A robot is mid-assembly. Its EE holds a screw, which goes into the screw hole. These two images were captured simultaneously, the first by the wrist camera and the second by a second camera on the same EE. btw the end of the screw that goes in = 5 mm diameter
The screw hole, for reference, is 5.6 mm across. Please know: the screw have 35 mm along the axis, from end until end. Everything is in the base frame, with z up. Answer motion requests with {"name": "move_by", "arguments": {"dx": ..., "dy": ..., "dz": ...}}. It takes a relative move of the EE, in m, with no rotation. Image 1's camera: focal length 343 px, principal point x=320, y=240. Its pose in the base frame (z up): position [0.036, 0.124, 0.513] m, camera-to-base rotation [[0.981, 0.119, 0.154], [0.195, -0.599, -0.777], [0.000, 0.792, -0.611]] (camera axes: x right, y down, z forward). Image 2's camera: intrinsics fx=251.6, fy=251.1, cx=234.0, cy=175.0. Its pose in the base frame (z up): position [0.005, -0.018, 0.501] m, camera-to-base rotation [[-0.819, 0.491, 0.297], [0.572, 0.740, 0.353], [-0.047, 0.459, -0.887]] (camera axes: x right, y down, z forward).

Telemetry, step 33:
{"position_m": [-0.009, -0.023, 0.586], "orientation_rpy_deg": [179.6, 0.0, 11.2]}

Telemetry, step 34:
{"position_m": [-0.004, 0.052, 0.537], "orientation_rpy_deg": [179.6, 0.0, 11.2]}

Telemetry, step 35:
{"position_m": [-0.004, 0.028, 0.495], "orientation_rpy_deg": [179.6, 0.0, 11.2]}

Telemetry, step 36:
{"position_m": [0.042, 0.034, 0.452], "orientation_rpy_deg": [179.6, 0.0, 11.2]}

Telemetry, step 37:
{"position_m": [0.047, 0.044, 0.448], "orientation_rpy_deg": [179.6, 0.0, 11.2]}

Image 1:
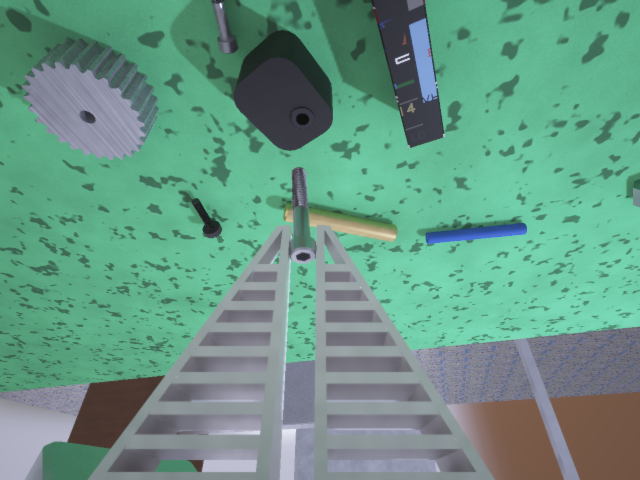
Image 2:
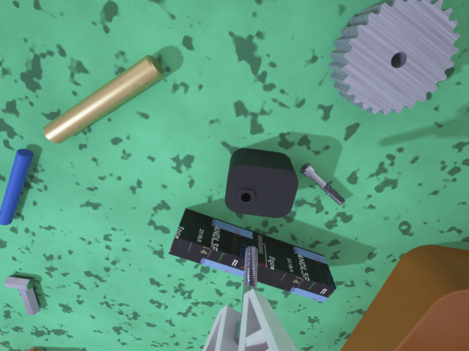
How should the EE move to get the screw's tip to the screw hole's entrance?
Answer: {"name": "move_by", "arguments": {"dx": 0.001, "dy": -0.003, "dz": -0.037}}
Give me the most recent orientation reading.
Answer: [179.6, 0.0, 11.2]
